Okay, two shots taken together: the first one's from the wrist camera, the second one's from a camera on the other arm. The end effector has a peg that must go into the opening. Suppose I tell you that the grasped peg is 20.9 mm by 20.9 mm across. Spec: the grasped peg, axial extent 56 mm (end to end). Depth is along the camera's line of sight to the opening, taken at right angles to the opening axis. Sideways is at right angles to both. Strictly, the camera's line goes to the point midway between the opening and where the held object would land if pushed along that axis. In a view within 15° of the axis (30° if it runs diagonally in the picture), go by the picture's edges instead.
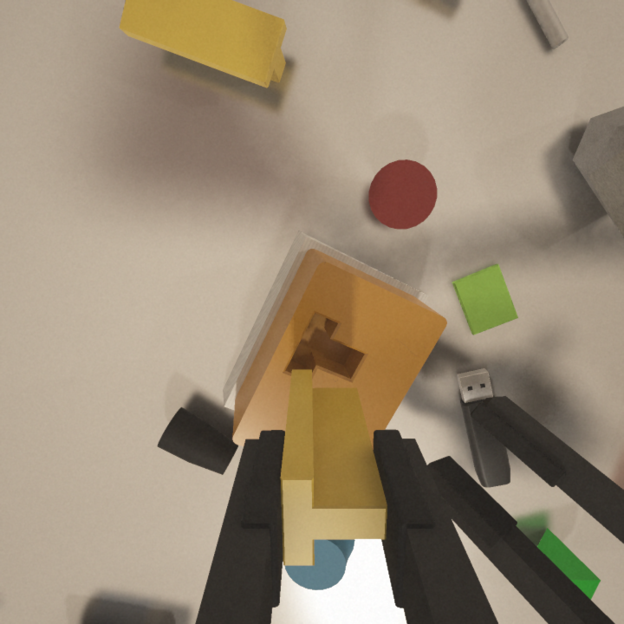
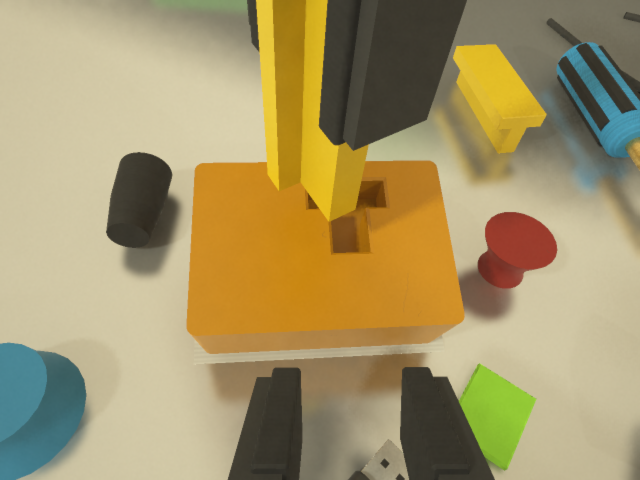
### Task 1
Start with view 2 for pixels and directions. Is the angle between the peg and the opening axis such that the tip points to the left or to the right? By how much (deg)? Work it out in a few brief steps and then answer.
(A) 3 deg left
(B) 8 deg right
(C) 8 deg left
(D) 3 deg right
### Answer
Tip at [321, 188]
10 mm back along its center line: [323, 162]
If it were straight, that would be at [324, 167]
The difference has a component of 2.0 px to the left
At about 4.06 px/mm, that's 2.0 / 4.06 = 0.5 mm
Its back end leans asin(0.5 / 10) = 3° that way, so its tip points to the right
So: D

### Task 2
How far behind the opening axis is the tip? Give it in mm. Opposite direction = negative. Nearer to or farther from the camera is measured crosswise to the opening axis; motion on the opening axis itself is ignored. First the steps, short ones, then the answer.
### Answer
View 2: tip at [321, 188], opening at [349, 214]
View 1: tip at [324, 398], opening at [329, 355]
Let g be the gap along the axis, d the offset away from view 2's camera, and s the offset to the right in view 2
s ≈ -9.2 mm
In view 2 it looks 4.6 mm out along the axis: 0.46 g + 0.88 d + 0.06 s = 4.6
In view 1 it looks 12.1 mm out along the axis: 0.43 g - 0.82 d - 0.37 s = 12.1
Solving: g = 15.7 mm, d = -2.4 mm
So: -2.4

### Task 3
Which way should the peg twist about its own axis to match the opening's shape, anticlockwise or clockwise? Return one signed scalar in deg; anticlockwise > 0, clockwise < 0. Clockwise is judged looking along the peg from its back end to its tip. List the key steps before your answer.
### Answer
Across its tip, its midline runs from [286, 203] to [354, 173]
Matched to the opening, that would run from [281, 188] to [360, 187]
So it's rolled about 27° anticlockwise
So: -27

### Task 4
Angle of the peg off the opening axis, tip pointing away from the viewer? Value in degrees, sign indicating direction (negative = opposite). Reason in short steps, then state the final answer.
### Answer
Tip at [321, 188]
10 mm back along its center line: [323, 162]
If it were straight, that would be at [324, 167]
The difference has a component of 4.8 px away from the viewer
At about 3.46 px/mm, that's 4.8 / 3.46 = 1.4 mm
Its back end leans asin(1.4 / 10) = 8° that way, so its tip points toward the viewer
So: -8
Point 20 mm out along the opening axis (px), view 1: [341, 380]
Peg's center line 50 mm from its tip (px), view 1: [332, 503]
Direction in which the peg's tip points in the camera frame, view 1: [0.02, -0.25, 0.97]
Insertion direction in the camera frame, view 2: [-0.07, 0.39, 0.92]
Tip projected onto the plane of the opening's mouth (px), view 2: [317, 214]
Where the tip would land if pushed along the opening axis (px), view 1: [317, 377]
